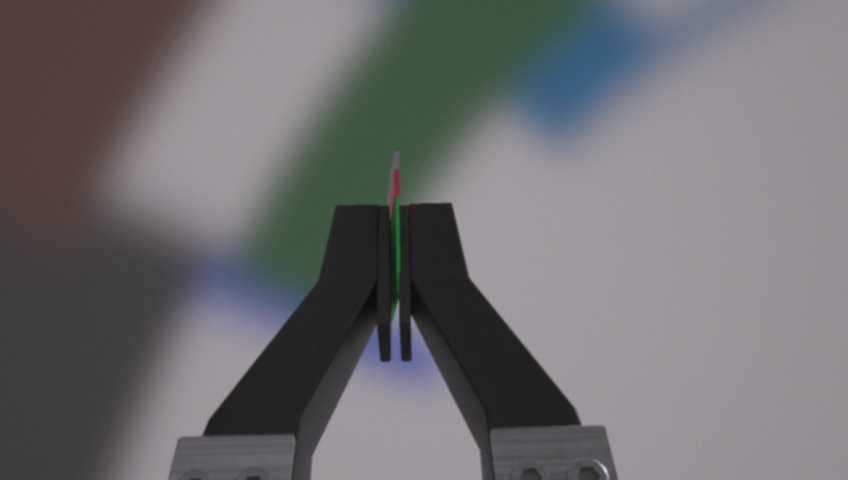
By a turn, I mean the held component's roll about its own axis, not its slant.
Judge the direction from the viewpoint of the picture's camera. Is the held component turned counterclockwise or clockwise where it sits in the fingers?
Clockwise

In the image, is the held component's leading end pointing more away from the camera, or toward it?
Away

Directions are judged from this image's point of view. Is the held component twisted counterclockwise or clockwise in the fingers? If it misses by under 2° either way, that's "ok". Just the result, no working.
Clockwise
